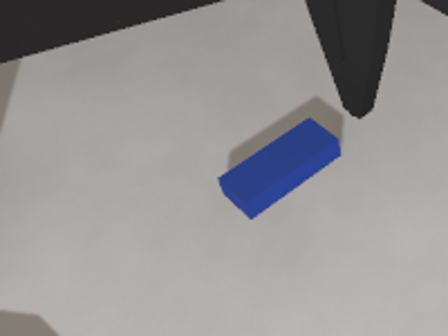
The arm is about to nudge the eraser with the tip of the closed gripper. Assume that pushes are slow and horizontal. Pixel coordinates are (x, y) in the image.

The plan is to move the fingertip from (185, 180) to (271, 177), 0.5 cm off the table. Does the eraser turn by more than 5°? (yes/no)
yes
